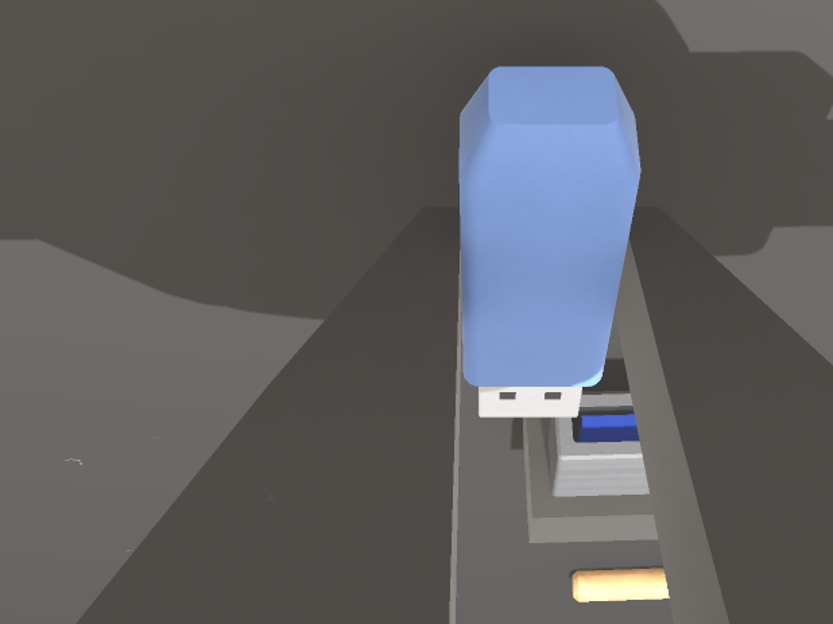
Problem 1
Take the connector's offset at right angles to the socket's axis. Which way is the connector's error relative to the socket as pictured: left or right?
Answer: Left

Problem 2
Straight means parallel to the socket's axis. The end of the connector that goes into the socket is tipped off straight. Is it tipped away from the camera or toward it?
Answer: toward

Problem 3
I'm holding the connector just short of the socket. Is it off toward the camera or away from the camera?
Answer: It's off toward the camera.

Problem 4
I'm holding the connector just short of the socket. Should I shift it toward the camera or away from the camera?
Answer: I should shift it away from the camera.

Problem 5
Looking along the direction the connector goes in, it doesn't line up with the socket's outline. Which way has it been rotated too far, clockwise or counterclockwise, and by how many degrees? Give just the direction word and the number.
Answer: clockwise 2
